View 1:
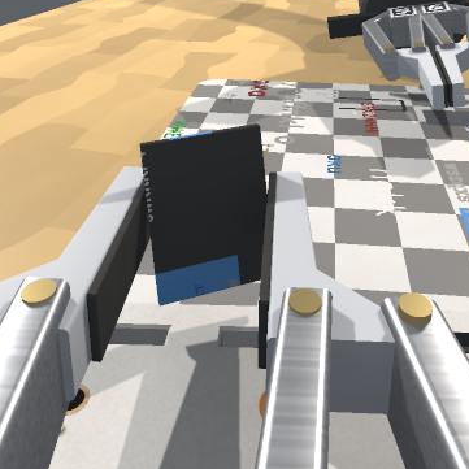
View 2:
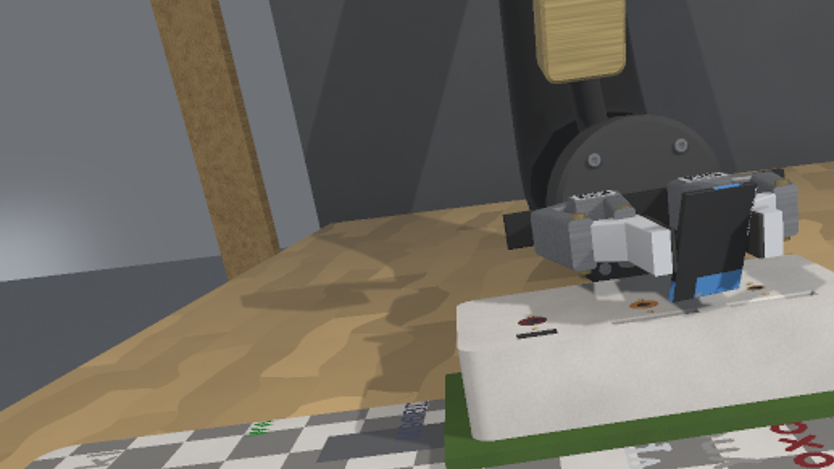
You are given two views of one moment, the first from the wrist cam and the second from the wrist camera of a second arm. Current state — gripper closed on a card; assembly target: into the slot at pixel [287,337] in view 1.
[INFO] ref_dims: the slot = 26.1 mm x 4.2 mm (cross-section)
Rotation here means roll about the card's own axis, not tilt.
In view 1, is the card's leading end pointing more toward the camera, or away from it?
Away
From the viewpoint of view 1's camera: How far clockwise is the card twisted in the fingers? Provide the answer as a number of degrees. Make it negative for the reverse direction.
-19
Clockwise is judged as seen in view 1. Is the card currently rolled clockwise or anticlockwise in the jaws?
Anticlockwise
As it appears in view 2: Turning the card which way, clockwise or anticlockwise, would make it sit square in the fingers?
Clockwise
